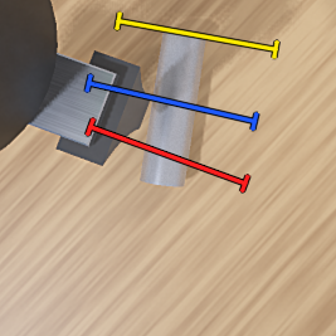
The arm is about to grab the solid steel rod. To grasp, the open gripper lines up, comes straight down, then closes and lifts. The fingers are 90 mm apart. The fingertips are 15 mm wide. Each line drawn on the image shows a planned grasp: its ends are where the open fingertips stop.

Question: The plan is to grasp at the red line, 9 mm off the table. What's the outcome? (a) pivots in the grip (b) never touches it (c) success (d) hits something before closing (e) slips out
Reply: c
